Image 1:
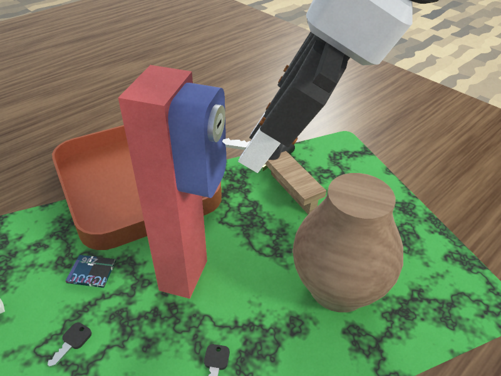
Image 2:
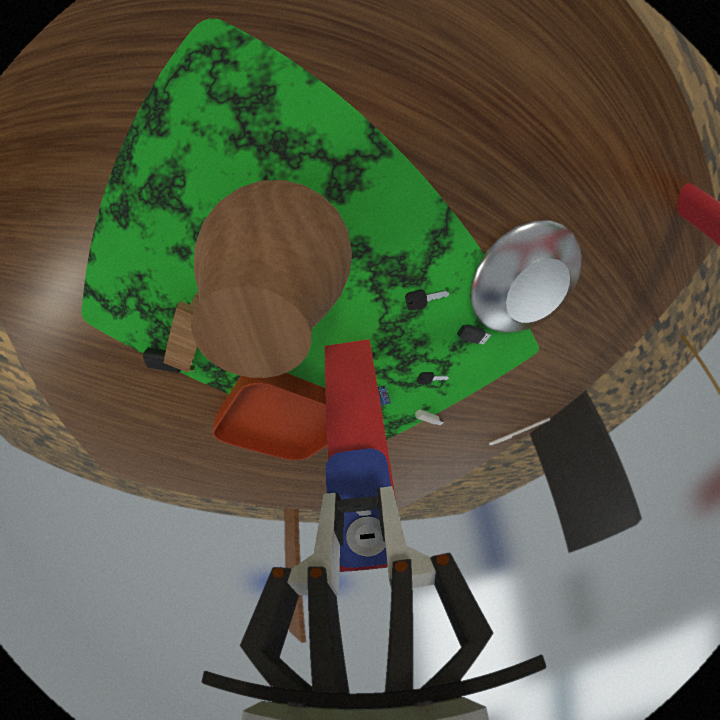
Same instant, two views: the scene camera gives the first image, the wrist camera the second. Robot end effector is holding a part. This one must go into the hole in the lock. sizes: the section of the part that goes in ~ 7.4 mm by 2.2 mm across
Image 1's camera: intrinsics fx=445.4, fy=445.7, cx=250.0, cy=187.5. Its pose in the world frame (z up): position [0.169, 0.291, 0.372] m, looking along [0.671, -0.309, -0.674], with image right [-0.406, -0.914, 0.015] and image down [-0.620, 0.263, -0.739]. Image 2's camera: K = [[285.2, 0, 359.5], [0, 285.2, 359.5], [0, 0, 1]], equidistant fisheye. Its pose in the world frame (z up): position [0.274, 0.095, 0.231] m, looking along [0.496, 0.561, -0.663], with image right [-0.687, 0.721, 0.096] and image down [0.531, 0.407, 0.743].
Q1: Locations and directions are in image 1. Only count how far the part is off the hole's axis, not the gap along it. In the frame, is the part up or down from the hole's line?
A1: It's down from the line in the frame.
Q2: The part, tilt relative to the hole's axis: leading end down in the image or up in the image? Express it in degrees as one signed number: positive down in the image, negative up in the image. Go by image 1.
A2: 2
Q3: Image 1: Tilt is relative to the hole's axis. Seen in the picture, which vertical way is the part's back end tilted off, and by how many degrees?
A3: Up, 2°
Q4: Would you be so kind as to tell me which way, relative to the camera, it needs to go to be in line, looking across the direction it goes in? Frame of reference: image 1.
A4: Toward the camera
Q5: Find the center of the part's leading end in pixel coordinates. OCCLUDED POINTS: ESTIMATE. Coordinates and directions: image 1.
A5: [222, 141]
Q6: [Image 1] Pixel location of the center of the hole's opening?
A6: [219, 123]
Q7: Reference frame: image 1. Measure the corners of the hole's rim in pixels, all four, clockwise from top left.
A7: [221, 118], [221, 122], [217, 129], [217, 125]
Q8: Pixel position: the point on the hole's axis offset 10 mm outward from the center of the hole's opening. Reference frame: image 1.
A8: [234, 126]
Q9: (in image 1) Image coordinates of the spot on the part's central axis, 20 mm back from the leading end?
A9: [252, 146]
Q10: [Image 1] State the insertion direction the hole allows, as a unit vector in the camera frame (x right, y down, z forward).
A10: [-0.96, -0.20, 0.20]
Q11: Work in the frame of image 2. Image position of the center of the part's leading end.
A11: [365, 513]
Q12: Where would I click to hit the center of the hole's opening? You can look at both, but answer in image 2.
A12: [367, 536]
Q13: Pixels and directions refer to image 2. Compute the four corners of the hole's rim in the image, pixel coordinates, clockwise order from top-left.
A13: [359, 534], [374, 533], [375, 538], [360, 539]
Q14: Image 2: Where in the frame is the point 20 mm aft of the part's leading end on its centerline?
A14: [360, 508]
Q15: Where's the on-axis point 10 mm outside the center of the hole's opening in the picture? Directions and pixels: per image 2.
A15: [365, 534]
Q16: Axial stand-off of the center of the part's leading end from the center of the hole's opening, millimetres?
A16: 2.2 mm
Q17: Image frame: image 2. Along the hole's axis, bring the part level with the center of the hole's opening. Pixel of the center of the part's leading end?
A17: [365, 514]
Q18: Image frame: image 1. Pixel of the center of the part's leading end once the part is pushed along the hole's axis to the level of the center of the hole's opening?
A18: [219, 141]
